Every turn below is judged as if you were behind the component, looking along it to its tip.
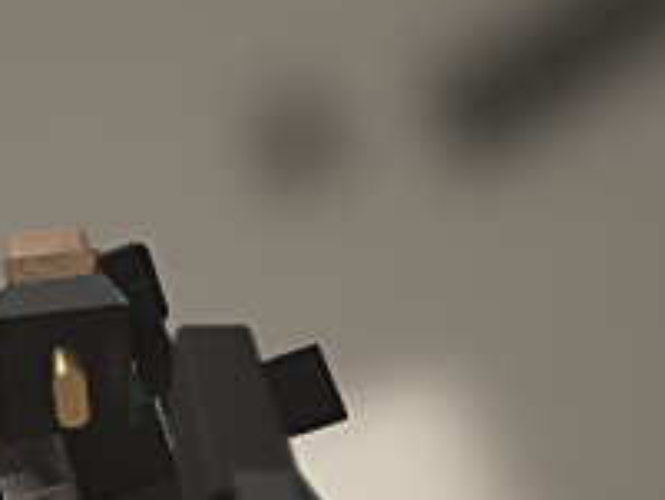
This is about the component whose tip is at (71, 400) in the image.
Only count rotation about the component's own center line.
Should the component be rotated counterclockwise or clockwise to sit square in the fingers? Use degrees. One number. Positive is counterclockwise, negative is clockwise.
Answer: -14
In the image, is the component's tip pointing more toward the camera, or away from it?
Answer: toward
